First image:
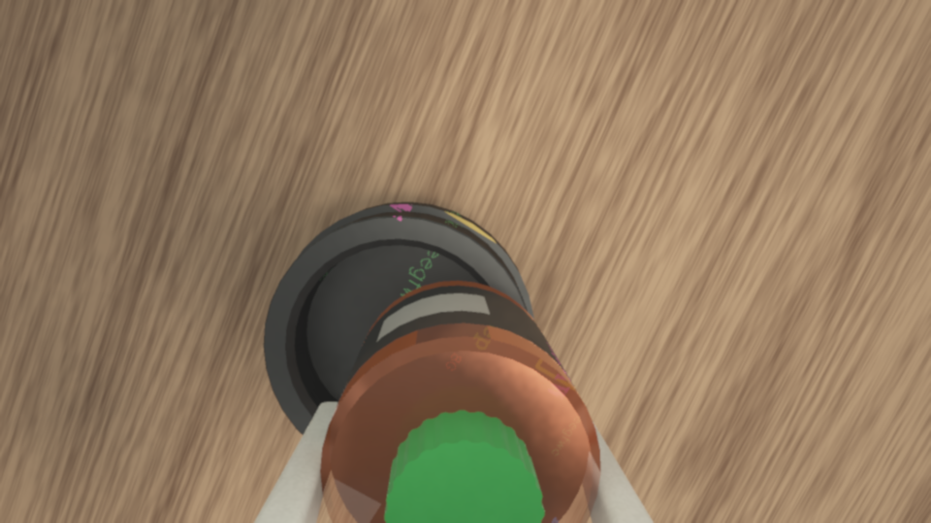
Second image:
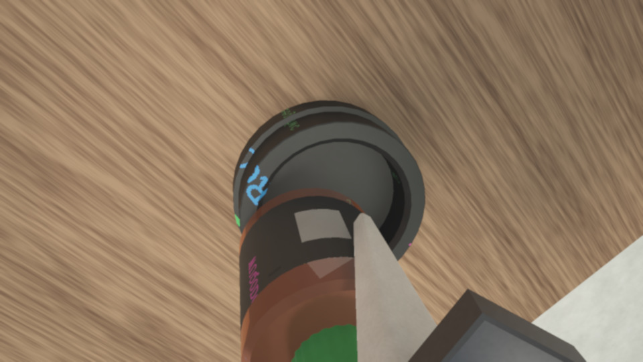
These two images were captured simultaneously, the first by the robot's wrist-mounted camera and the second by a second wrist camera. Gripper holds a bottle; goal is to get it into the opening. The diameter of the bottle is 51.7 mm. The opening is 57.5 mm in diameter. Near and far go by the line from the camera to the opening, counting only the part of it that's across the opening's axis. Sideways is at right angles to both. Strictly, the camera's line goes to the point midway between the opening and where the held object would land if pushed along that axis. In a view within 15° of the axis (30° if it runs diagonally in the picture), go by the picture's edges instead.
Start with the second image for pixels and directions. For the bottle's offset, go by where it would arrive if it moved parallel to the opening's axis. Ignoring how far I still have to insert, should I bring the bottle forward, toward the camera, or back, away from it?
I should bring it forward.
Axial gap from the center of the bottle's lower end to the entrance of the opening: 1.3 mm
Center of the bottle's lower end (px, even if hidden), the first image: (455, 372)
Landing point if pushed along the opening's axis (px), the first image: (455, 371)

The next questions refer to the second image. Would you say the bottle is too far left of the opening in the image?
Yes

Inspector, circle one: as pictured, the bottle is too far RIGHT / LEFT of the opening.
Left
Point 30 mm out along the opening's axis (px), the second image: (358, 256)
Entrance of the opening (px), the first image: (397, 350)
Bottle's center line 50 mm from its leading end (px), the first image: (461, 461)
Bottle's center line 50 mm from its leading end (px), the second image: (333, 343)
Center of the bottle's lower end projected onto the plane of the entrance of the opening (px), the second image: (306, 243)
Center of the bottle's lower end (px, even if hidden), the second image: (306, 245)
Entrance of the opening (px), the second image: (336, 215)
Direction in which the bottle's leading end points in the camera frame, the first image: [-0.04, -0.16, 0.99]

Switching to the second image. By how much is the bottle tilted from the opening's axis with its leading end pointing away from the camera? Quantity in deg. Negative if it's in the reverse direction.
-2

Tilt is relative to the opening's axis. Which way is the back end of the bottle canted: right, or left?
It's canted left.

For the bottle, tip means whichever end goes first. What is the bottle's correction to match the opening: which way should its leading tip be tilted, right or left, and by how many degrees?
Left, 2 degrees

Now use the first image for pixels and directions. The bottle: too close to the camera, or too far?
Too far

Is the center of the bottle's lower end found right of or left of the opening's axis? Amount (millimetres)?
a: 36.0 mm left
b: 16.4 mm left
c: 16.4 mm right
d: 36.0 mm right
c

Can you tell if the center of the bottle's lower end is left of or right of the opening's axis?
Right
